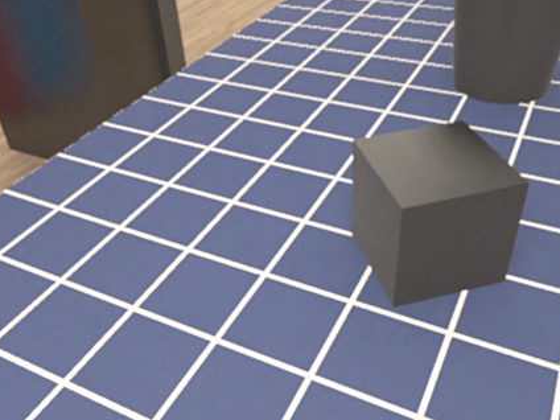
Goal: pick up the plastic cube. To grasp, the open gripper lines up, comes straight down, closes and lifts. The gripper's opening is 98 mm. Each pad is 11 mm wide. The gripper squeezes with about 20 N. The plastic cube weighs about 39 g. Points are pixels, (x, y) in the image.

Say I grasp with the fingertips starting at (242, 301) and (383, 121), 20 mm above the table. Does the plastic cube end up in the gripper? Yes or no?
No
